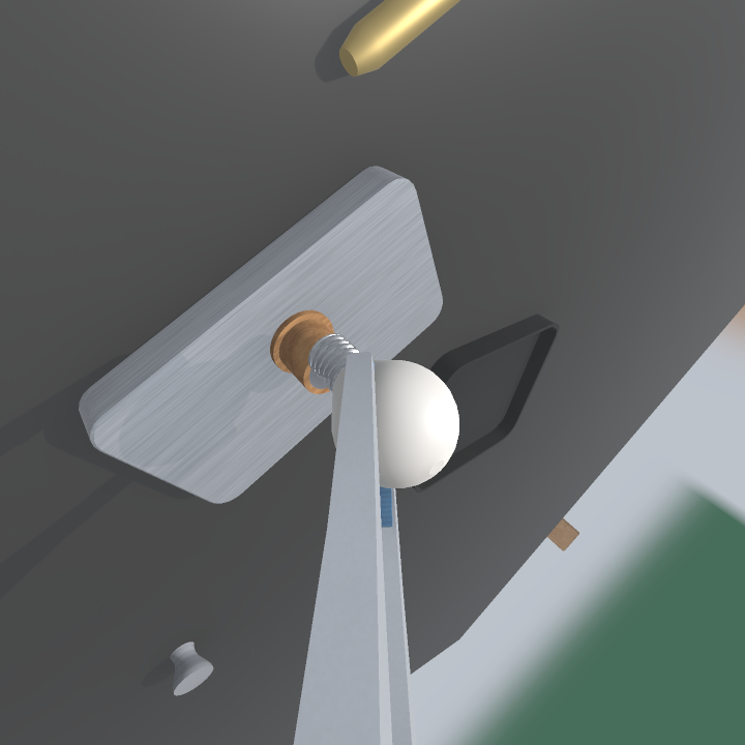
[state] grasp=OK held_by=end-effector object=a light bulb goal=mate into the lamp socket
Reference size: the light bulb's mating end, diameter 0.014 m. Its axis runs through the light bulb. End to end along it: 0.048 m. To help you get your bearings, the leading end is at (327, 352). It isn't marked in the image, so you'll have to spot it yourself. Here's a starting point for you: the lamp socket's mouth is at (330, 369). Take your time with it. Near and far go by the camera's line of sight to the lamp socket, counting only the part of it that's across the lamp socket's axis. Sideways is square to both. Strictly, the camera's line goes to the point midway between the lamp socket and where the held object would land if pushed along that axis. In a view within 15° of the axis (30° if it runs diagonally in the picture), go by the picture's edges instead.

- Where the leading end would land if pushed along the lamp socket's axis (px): (325, 349)

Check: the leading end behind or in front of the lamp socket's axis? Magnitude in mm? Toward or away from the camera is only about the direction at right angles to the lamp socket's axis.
8.0 mm in front

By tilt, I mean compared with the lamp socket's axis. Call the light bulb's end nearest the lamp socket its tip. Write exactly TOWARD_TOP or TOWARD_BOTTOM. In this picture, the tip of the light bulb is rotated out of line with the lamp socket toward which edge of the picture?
TOWARD_TOP
